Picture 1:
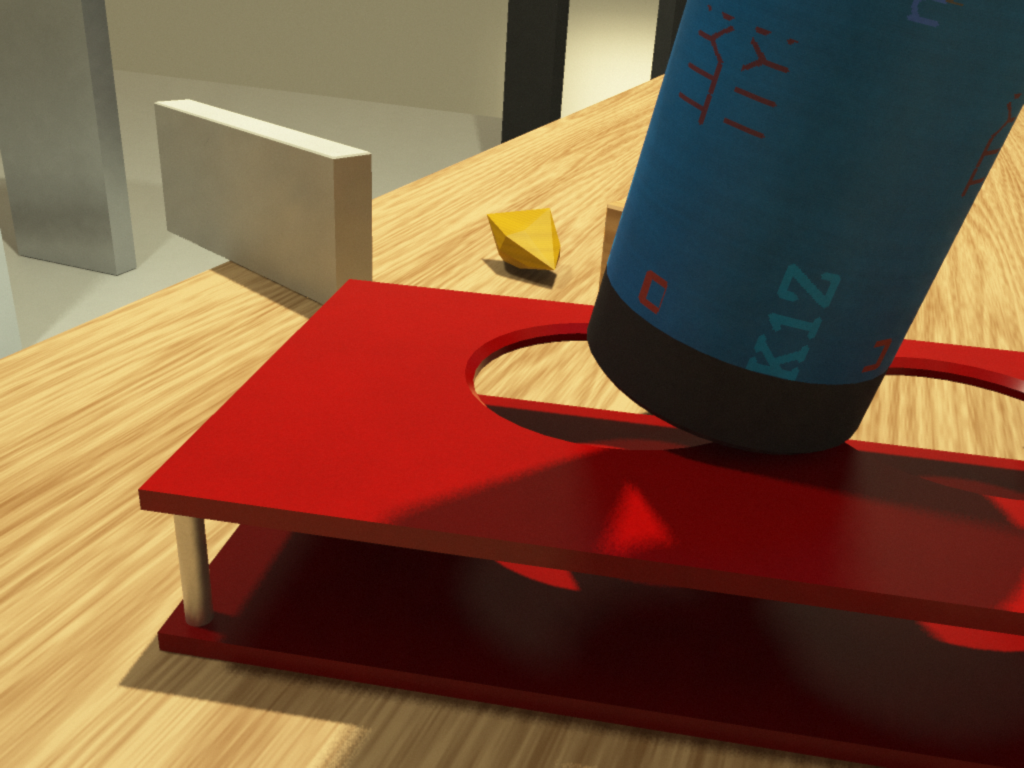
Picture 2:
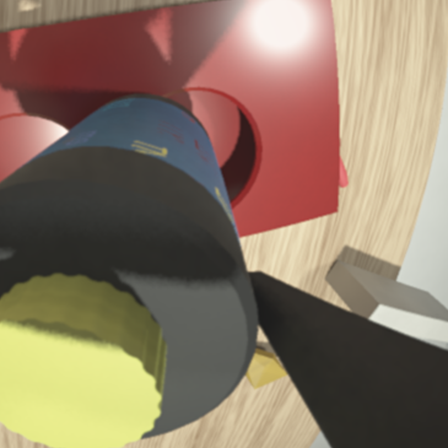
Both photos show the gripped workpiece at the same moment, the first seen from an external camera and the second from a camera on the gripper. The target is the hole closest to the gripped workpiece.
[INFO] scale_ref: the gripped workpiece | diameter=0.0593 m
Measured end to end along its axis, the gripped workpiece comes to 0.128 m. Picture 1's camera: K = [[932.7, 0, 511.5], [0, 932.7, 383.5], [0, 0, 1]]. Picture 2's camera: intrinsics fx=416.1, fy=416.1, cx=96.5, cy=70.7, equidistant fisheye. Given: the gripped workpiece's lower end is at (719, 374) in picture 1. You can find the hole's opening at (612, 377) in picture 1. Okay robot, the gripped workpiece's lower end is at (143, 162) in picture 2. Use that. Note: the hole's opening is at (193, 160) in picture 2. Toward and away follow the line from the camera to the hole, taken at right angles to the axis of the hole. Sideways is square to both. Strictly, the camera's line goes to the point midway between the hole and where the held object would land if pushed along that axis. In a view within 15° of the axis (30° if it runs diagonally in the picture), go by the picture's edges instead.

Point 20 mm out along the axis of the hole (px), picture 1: (621, 292)
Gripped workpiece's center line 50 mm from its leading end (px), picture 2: (128, 206)
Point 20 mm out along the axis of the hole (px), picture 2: (204, 175)
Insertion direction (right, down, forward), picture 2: [0.01, -0.11, 0.99]
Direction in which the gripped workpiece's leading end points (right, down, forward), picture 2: [0.20, -0.06, 0.98]
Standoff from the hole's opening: 5.6 mm
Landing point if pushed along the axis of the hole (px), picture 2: (142, 158)
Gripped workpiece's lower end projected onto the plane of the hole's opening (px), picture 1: (715, 398)

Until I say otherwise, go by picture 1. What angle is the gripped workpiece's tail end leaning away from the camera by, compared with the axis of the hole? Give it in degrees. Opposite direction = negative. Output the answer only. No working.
-4

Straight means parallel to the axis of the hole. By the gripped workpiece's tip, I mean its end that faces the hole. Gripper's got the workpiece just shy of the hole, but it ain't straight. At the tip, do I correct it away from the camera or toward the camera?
Toward

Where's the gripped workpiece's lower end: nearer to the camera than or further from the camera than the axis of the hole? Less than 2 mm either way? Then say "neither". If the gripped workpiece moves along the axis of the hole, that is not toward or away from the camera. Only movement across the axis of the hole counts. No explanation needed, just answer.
Nearer

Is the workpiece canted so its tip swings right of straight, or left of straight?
Left

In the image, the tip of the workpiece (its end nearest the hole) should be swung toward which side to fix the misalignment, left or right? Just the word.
right
